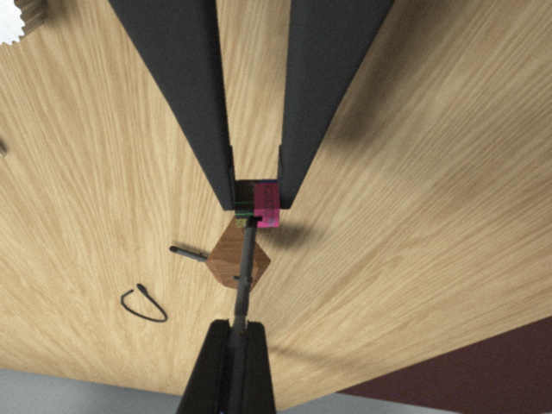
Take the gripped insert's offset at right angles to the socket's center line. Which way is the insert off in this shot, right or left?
It's off to the left.

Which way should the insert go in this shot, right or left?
It should go right.

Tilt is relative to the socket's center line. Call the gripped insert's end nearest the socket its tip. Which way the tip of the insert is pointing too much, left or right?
It points too much to the right.

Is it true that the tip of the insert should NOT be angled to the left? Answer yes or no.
no

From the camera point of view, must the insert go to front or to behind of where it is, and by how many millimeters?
To behind, 3.8 mm

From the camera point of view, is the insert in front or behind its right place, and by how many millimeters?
In front, 3.8 mm

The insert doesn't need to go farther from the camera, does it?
Yes, it does.

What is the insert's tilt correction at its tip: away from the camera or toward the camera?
The tip needs 9° away from the camera.
